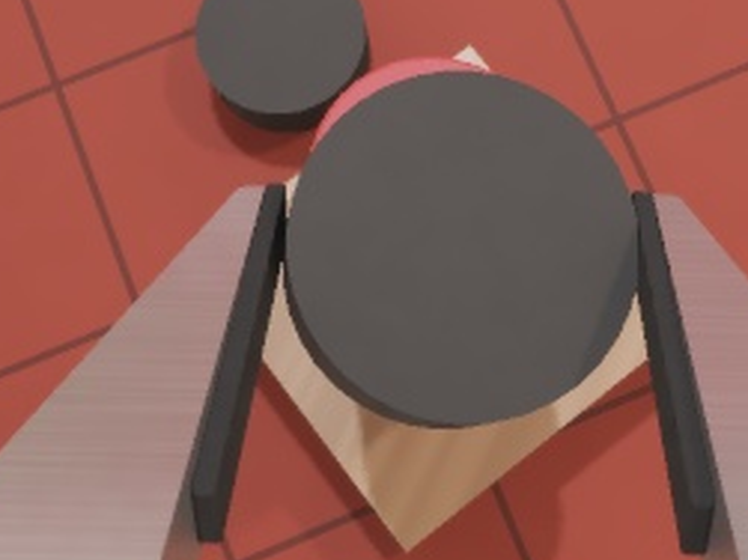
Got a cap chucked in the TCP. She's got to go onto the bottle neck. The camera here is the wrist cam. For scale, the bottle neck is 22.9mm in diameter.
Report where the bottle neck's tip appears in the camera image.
[430, 172]

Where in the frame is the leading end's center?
[443, 266]

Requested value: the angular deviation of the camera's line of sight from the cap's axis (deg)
12 degrees

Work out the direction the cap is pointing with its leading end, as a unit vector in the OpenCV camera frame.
[-0.14, 0.22, 0.96]

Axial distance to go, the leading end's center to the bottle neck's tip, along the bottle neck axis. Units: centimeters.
Unclear from nearly end-on: roughly 0 to 1.2 cm. A look from the side would settle it.

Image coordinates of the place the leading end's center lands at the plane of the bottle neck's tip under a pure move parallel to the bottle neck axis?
[443, 270]

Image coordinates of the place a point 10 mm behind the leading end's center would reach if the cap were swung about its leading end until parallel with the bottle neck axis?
[442, 248]

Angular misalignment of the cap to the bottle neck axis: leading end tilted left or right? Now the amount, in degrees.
Left, 9 degrees

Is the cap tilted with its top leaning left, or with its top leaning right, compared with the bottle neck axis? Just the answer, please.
Right

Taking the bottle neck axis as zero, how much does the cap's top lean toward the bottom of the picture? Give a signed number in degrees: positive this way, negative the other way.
0

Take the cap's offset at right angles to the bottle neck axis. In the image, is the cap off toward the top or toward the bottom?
Bottom

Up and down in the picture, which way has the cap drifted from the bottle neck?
Down

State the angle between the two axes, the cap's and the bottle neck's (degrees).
9 degrees
